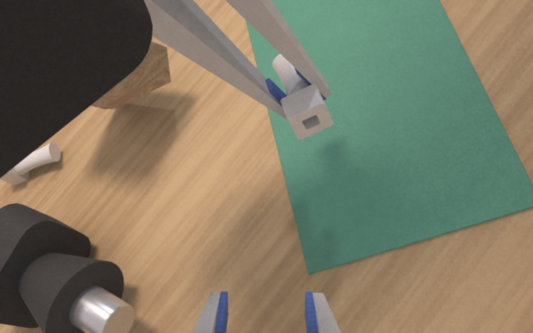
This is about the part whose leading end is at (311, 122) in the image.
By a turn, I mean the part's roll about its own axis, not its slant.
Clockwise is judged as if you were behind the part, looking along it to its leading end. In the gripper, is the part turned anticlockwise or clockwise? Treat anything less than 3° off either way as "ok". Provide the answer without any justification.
Anticlockwise

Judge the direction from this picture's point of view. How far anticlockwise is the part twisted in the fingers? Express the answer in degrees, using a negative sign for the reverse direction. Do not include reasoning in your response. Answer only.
-12.4

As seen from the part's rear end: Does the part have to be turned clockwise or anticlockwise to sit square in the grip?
Clockwise
